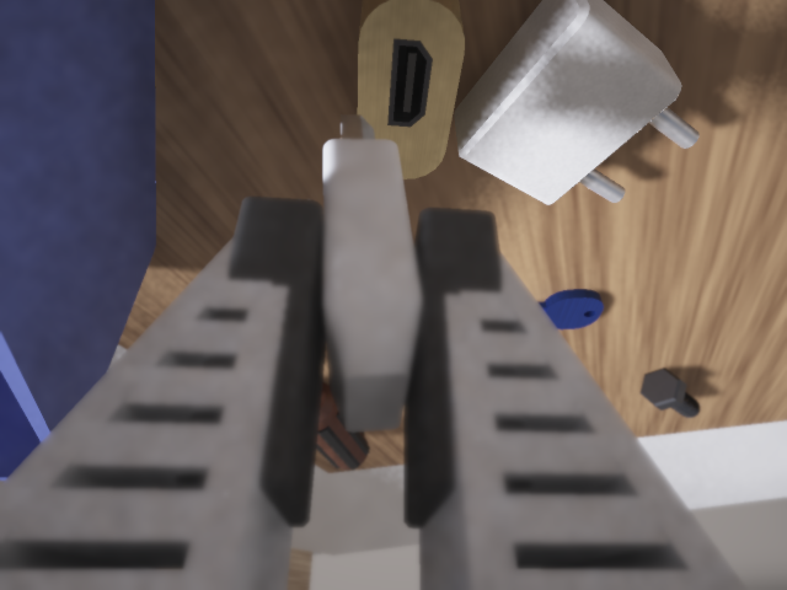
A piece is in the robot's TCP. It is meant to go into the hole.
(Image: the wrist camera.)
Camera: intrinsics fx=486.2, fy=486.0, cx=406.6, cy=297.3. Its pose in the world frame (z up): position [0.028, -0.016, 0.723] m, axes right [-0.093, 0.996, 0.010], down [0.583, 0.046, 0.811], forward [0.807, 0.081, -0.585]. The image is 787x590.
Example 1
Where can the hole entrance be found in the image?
(409, 86)
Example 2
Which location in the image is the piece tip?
(356, 157)
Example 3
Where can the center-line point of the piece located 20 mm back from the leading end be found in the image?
(364, 260)
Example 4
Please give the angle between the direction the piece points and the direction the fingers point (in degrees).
8
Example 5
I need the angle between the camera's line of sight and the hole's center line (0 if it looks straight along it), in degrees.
31
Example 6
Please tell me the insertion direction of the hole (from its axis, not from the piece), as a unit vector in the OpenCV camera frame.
[-0.01, -0.81, 0.58]
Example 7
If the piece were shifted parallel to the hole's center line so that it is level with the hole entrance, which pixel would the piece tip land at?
(363, 70)
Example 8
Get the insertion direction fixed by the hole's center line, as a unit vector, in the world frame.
[0.00, 0.00, -1.00]
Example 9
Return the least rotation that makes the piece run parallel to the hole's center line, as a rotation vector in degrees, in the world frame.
[5, 2, 0]
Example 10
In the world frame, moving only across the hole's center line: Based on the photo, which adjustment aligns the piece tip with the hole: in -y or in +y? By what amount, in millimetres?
8 mm +y
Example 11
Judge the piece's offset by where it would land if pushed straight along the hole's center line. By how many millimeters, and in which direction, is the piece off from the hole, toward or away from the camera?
3 mm toward the camera
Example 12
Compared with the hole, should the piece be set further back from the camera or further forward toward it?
Further back
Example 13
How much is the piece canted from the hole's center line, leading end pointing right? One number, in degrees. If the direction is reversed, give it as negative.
-5
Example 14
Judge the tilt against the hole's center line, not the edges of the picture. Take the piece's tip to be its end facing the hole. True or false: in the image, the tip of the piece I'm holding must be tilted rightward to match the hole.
True
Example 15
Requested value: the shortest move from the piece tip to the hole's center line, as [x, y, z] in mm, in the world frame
[2.2, 8.2, 0.0]
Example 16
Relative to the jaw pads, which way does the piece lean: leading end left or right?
left
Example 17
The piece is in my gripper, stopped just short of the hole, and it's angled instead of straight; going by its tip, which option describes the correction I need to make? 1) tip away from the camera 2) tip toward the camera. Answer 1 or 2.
2
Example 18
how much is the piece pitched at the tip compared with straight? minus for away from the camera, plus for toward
-2°
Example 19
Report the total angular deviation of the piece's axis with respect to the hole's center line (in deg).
6
